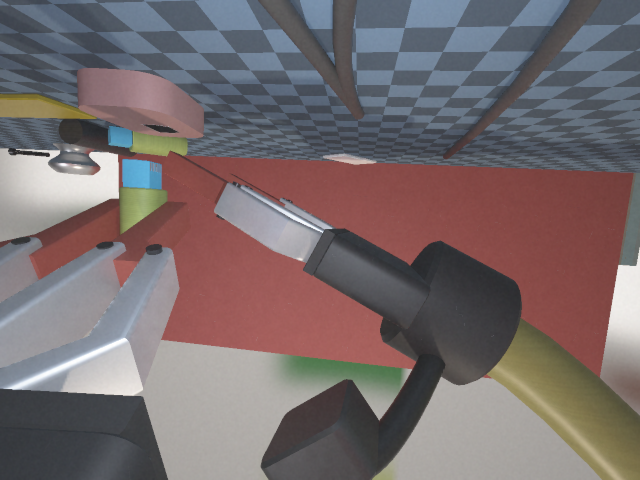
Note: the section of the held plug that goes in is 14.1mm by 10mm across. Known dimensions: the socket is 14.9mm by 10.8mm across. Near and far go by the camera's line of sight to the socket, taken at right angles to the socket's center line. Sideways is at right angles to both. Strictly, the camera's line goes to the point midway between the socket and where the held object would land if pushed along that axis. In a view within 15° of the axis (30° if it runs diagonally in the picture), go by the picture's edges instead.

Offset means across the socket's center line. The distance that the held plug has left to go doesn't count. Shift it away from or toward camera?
Away
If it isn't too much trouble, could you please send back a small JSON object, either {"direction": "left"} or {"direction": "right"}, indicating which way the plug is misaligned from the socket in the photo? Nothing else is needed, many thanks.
{"direction": "left"}
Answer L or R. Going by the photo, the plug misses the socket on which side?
L
